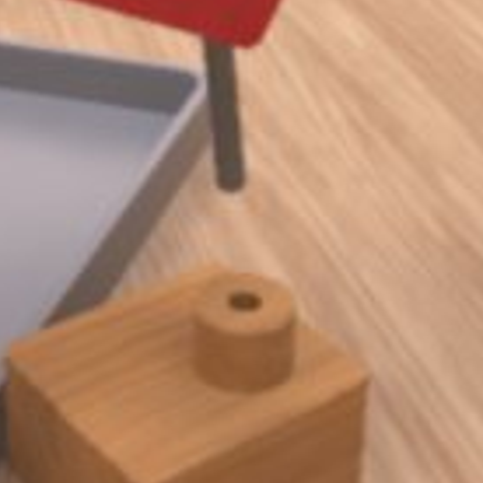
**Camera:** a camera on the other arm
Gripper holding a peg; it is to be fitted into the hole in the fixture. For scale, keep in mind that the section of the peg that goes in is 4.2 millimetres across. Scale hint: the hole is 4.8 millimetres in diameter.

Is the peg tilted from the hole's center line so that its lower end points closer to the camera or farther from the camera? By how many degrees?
farther, 3 degrees
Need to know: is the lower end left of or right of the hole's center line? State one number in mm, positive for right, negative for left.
-2.3
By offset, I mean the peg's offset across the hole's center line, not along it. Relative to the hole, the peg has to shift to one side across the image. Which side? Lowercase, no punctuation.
right
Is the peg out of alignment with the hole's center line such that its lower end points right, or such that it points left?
right
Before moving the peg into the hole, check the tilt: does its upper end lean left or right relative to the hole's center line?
left
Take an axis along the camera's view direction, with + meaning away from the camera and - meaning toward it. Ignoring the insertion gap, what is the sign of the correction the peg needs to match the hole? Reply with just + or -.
-
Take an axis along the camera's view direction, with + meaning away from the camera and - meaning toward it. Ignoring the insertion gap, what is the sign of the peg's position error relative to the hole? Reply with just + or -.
+
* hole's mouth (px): (244, 300)
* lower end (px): (231, 187)
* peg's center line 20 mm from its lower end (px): (219, 58)
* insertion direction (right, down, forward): [-0.01, 0.93, 0.36]
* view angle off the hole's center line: 56 degrees
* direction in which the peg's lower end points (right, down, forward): [0.10, 0.91, 0.41]
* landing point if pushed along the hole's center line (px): (229, 277)
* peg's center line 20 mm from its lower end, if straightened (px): (236, 54)
